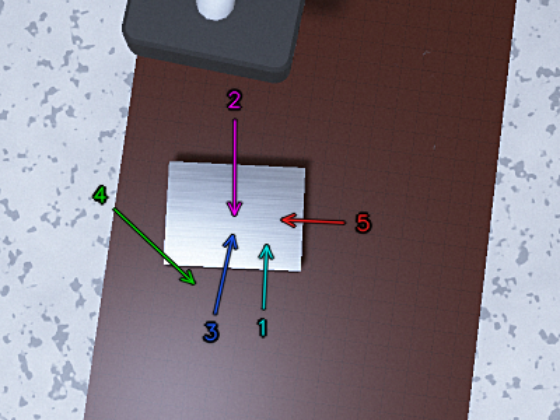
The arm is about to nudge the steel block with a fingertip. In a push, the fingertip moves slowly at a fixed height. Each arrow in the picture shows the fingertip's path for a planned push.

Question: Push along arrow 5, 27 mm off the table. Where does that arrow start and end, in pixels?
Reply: From (343, 222) to (283, 219)

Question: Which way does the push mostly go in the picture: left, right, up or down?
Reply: left

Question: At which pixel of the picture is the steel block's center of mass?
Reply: (234, 218)

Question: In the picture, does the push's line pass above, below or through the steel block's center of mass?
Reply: Through it

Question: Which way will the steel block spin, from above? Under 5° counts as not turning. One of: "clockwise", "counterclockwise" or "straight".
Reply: straight
